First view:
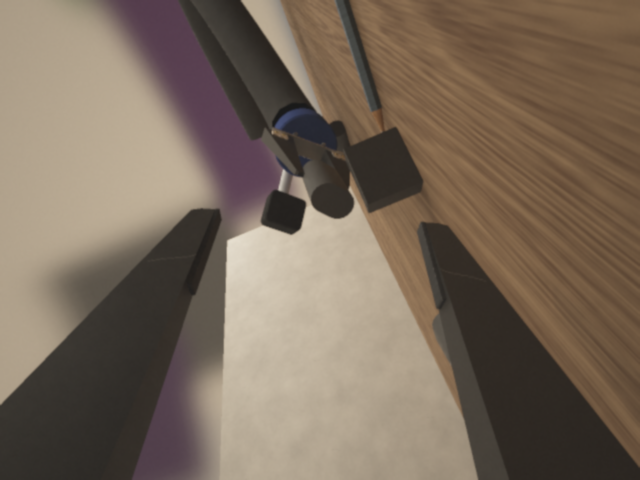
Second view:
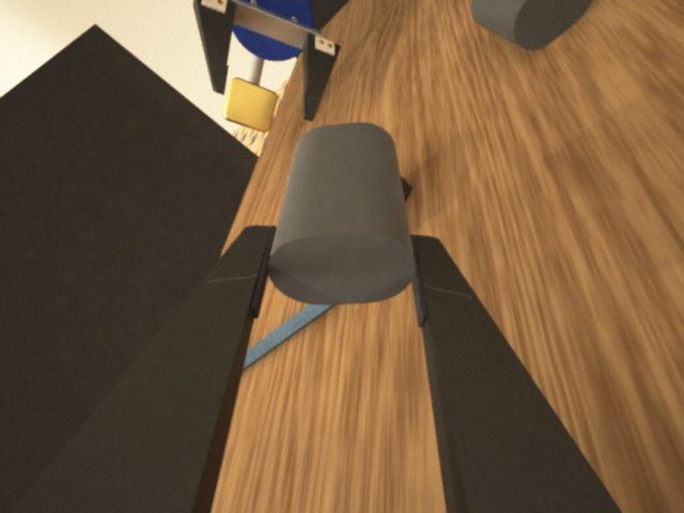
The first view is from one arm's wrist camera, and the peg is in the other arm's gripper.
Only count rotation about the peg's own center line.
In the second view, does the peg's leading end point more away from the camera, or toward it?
Away
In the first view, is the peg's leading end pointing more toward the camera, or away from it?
Toward
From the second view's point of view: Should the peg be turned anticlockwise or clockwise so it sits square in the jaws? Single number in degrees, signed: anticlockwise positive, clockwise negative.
-10
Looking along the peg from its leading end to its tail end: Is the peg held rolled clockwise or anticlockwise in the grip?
Clockwise
